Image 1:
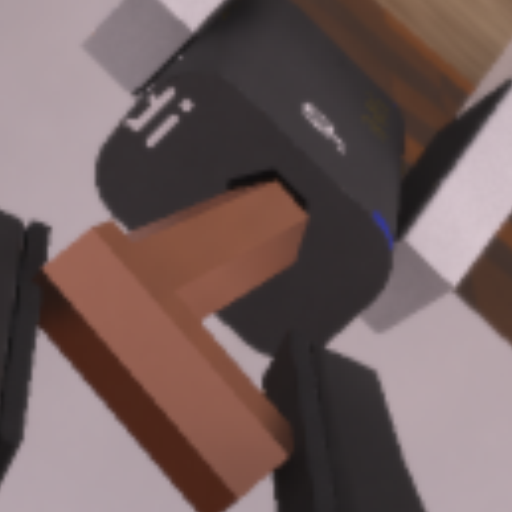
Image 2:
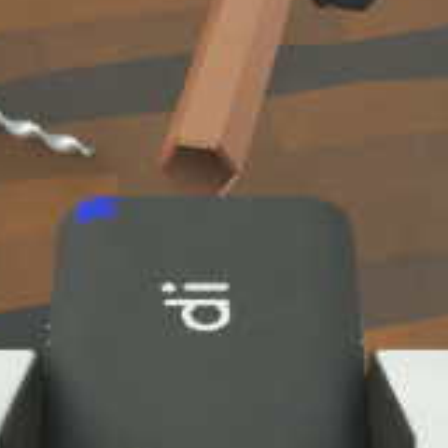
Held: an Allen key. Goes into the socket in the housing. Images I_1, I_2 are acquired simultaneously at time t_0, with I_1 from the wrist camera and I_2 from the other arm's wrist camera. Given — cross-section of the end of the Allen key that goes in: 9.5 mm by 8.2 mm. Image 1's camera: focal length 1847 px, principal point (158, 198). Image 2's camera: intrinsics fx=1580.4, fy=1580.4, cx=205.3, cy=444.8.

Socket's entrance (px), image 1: (262, 213)
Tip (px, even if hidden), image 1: (264, 225)
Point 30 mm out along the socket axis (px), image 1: (229, 301)
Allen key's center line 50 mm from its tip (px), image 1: (98, 310)
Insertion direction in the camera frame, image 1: [0.15, -0.26, 0.96]
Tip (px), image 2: (198, 171)
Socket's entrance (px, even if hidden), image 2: (195, 249)
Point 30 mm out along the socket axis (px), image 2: (196, 74)
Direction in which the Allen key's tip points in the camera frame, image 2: [-0.20, 0.76, -0.62]
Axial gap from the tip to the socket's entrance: 10.3 mm
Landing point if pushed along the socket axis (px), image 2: (197, 236)
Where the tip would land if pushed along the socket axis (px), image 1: (273, 199)
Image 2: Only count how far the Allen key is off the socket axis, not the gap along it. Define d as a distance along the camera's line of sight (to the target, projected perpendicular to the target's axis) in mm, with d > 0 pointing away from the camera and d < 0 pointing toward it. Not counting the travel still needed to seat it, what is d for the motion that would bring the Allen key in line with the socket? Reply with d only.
2.0
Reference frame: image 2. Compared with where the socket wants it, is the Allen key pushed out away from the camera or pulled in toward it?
Pulled in
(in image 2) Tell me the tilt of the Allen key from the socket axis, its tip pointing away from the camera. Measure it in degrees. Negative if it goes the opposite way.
0
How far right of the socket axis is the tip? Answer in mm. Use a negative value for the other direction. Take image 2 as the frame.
0.2
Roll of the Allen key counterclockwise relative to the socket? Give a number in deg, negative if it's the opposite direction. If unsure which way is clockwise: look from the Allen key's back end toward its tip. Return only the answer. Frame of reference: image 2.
-2
